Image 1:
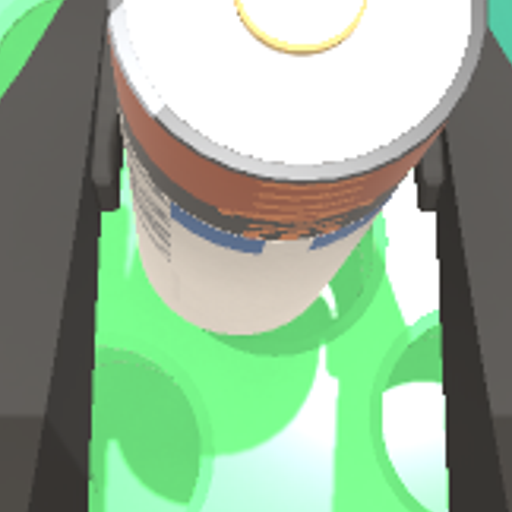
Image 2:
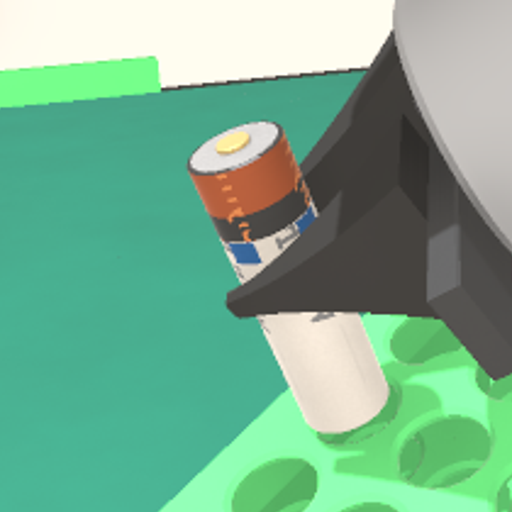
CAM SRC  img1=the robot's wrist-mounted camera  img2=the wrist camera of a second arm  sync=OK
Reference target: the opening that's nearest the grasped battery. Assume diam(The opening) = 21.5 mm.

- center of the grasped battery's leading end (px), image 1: [239, 231]
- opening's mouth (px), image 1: [275, 239]
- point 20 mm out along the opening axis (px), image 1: [276, 201]
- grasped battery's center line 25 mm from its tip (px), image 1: [252, 178]
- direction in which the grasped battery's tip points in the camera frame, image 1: [-0.07, 0.35, 0.93]
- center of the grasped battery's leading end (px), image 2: [346, 403]
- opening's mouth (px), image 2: [354, 406]
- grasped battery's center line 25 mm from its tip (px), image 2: [310, 319]
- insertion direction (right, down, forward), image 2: [0.33, 0.77, 0.55]
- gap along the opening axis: 5 mm
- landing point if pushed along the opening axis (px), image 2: [353, 417]
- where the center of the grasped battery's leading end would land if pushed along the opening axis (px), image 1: [240, 240]
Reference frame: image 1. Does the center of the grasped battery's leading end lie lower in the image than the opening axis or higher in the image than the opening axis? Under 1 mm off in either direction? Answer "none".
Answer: none
